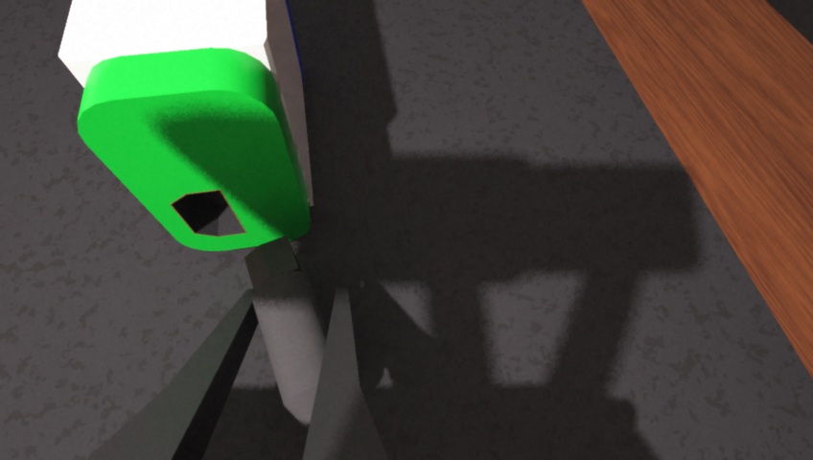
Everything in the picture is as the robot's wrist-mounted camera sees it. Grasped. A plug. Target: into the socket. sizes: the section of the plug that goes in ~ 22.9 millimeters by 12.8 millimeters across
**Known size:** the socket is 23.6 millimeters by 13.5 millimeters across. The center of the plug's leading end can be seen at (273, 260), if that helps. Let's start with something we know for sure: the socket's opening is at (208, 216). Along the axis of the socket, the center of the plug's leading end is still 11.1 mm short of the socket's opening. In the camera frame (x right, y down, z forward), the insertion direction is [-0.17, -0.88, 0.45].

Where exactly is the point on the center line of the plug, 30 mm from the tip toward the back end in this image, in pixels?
(305, 356)

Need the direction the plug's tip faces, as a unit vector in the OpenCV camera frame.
[-0.40, -0.81, 0.43]

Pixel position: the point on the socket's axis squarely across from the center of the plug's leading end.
(207, 252)

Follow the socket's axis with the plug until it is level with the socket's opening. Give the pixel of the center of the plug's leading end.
(271, 227)

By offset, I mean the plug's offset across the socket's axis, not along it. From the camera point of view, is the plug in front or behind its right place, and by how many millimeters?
Behind, 6.4 mm

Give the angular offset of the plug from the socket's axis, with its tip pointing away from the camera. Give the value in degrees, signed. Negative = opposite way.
5

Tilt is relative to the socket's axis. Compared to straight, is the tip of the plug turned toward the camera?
No

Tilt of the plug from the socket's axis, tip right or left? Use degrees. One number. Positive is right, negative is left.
-14

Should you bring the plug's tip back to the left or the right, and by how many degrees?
The right, 14°
